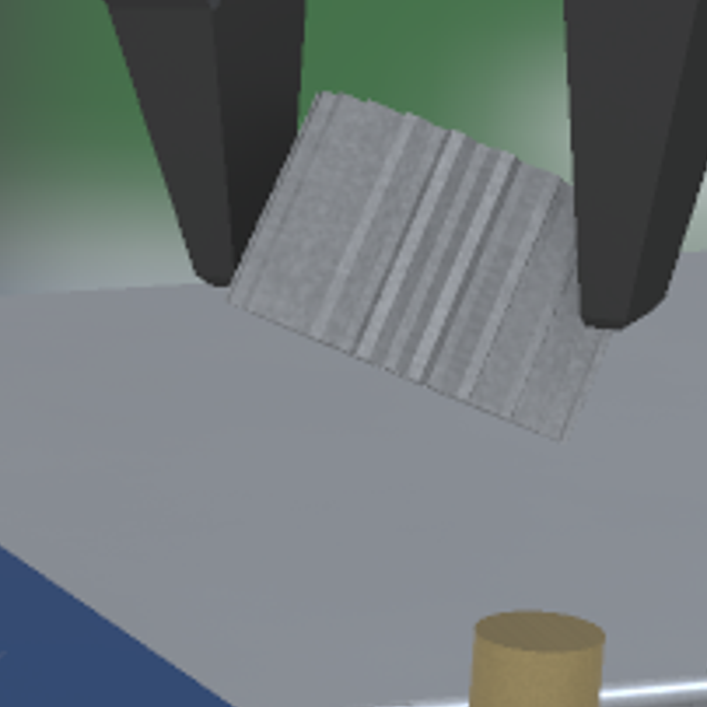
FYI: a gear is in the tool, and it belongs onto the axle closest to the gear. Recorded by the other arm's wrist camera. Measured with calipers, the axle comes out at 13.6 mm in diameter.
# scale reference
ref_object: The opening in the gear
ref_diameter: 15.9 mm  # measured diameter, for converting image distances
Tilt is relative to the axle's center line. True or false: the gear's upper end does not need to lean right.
true
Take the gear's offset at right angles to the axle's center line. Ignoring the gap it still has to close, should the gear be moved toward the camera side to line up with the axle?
Yes
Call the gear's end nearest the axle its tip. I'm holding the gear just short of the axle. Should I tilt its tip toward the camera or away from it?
Away from the camera.
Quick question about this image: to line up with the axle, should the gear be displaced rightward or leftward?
It should be displaced rightward.
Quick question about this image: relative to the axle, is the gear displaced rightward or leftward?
It's displaced leftward.
